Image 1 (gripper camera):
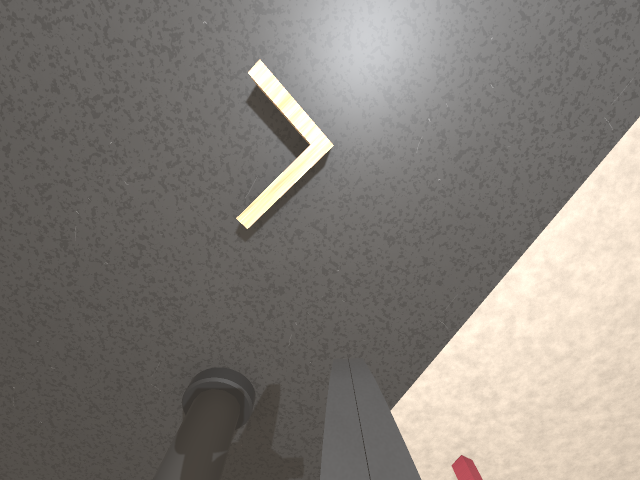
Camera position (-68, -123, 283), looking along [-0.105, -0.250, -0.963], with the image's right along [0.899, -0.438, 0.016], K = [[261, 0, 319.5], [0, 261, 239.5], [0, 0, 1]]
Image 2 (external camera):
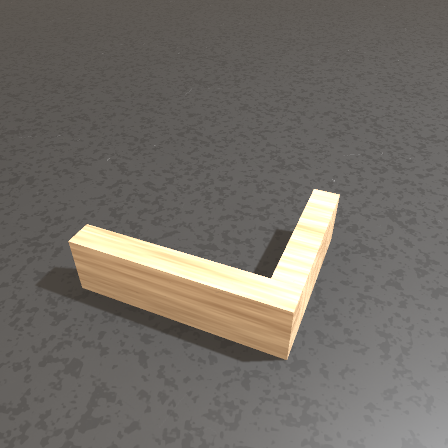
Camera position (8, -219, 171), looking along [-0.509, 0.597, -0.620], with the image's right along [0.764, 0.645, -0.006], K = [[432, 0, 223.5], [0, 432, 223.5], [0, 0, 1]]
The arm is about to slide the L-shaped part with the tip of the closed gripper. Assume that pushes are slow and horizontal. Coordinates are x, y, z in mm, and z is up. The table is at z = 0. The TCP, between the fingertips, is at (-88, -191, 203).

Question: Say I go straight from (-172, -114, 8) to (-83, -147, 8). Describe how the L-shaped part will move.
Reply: It slides, and turns counterclockwise by about 40° (seen from above).
